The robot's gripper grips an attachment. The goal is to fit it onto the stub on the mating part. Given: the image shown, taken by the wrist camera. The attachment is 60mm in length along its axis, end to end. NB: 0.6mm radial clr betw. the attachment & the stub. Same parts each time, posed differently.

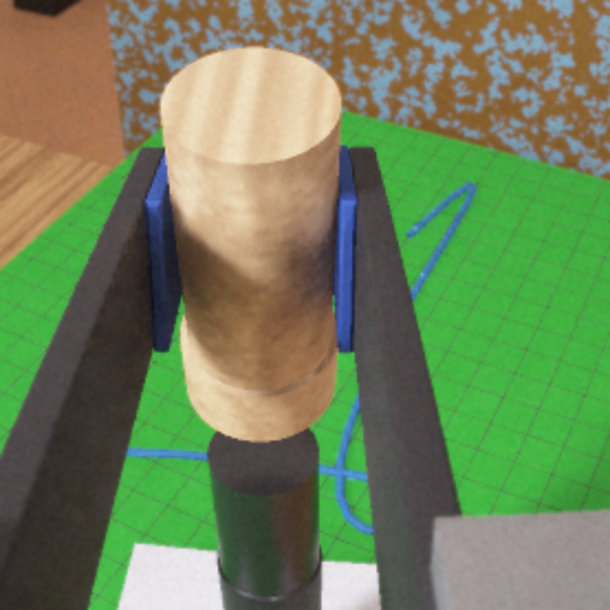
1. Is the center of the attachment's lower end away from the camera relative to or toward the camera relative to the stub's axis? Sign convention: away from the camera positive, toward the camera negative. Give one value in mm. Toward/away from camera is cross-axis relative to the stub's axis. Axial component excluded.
0

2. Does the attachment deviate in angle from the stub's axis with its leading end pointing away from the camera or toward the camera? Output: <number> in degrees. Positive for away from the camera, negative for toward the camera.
10

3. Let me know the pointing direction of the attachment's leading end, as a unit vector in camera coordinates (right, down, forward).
[0.00, 0.70, 0.71]

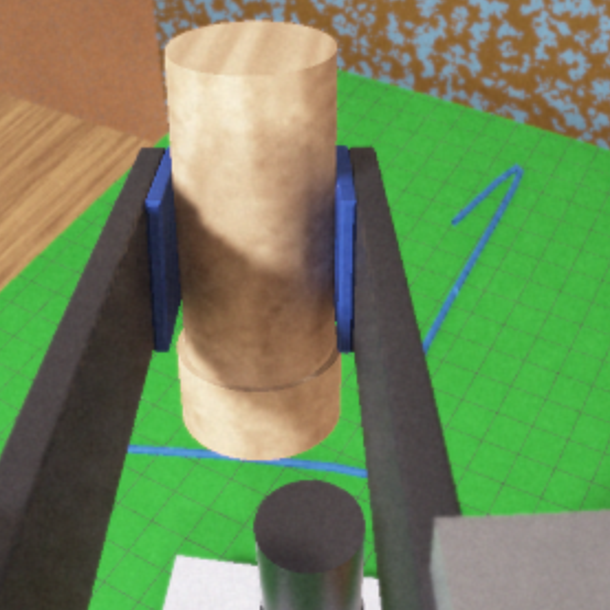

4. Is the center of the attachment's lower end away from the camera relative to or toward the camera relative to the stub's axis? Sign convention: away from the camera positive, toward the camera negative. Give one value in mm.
3

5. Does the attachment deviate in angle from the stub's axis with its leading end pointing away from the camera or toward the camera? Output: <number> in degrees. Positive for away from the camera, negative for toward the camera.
-13

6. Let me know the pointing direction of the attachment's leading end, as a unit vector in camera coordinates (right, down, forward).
[0.01, 0.89, 0.45]

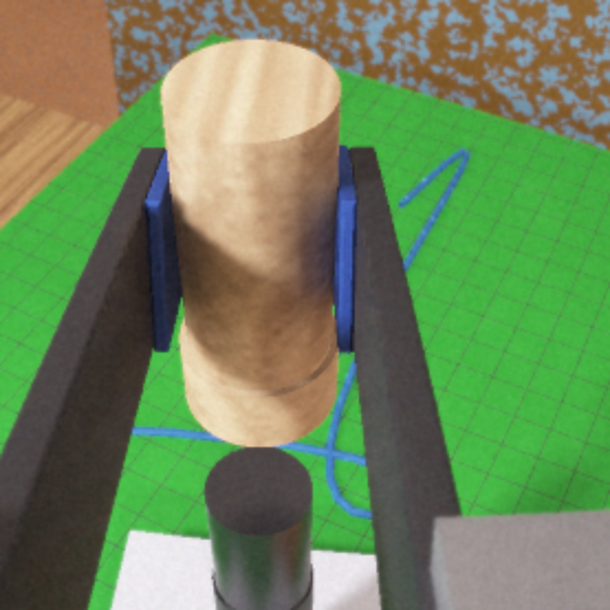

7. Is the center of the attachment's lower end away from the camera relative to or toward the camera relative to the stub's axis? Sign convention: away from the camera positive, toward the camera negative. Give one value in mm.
2

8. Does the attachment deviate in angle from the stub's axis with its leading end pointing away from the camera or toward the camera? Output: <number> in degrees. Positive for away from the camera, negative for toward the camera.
0

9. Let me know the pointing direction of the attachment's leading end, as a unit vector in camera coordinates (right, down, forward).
[0.00, 0.75, 0.66]

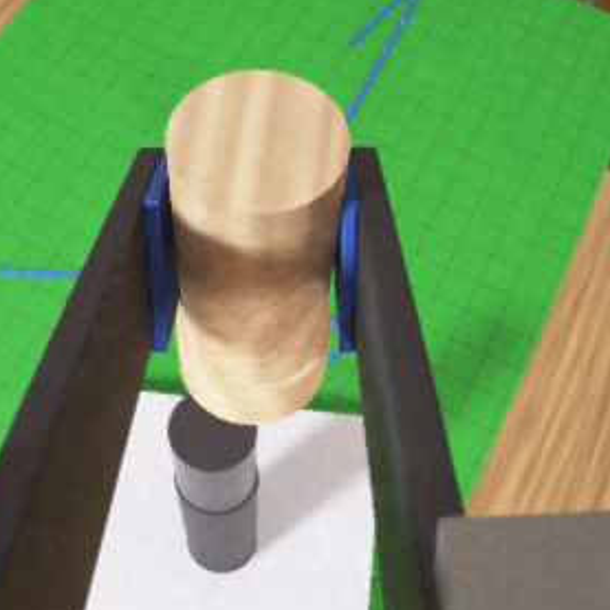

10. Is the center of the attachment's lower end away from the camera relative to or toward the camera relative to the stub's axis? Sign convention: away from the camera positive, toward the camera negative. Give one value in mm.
-8

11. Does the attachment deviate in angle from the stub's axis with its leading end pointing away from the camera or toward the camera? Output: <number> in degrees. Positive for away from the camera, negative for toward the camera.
-3

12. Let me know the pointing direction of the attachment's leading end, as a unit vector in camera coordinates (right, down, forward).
[-0.04, 0.58, 0.81]

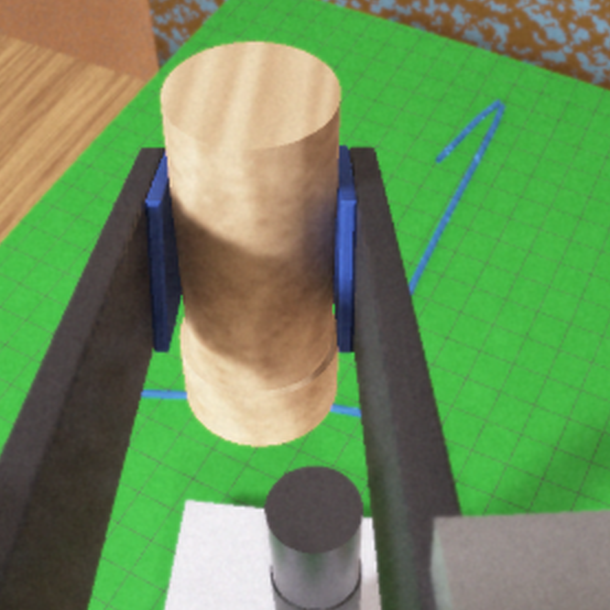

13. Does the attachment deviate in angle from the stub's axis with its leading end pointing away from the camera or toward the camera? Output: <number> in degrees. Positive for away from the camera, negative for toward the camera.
-5

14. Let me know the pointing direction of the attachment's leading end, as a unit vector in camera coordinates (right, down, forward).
[0.00, 0.74, 0.68]

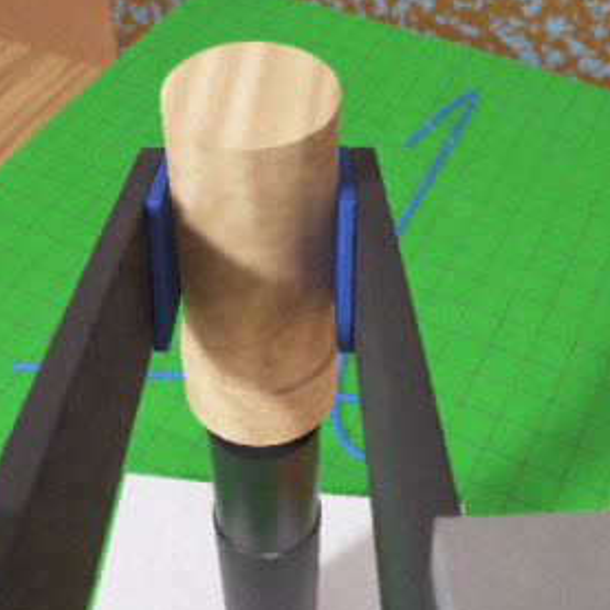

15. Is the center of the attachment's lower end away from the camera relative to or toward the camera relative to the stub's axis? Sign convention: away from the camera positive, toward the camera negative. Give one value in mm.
0

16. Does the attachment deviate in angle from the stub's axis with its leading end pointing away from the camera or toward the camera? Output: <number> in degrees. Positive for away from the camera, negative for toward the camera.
0

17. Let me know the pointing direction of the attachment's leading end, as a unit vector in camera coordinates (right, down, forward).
[0.00, 0.74, 0.68]

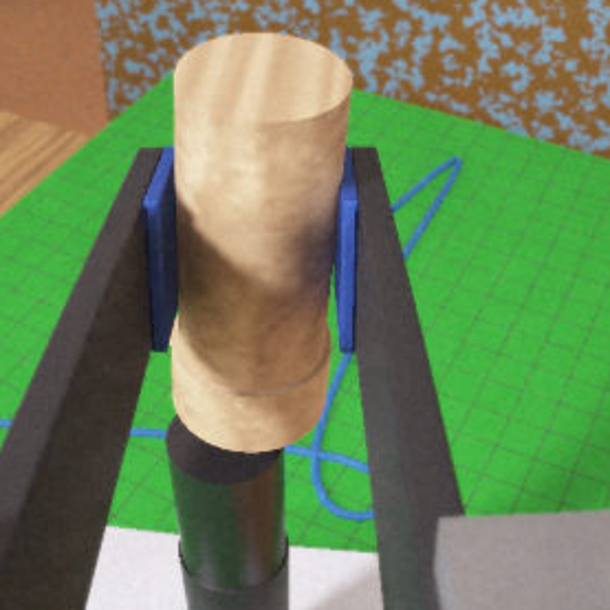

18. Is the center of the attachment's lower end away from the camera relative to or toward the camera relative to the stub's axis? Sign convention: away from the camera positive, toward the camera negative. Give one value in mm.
1

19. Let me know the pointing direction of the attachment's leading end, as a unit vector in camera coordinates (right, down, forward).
[-0.06, 0.80, 0.60]

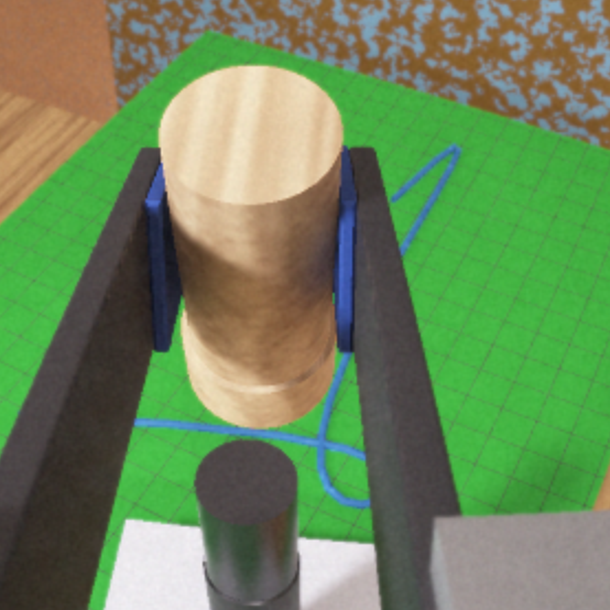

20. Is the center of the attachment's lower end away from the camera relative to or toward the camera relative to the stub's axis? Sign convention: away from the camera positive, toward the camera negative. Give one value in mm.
2

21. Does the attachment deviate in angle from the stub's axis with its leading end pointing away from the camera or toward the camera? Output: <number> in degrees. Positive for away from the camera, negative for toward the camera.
11

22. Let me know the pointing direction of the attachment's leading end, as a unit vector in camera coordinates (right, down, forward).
[-0.01, 0.60, 0.80]
